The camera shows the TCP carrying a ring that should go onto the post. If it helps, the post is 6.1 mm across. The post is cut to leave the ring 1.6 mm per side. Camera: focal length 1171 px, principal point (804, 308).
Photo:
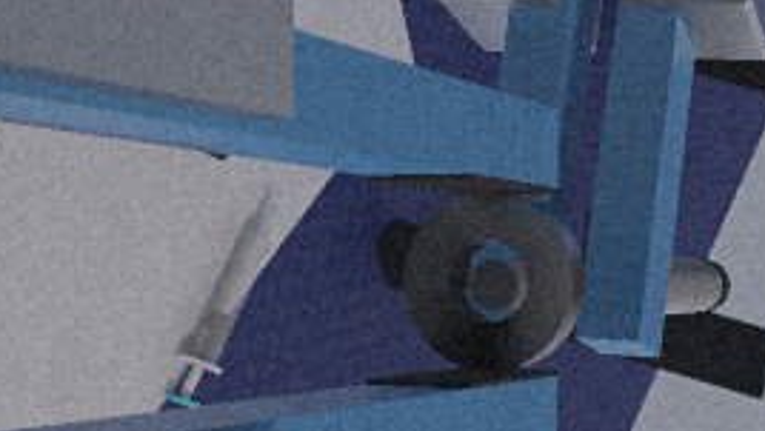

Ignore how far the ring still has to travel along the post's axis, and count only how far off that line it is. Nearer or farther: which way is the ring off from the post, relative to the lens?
Nearer
